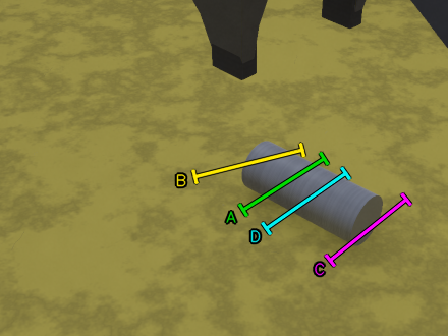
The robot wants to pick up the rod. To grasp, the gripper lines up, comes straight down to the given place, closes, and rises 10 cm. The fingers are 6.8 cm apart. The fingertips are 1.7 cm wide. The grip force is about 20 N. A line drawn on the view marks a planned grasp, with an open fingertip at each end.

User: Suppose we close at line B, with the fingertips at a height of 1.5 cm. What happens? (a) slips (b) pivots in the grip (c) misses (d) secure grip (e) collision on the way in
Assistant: a
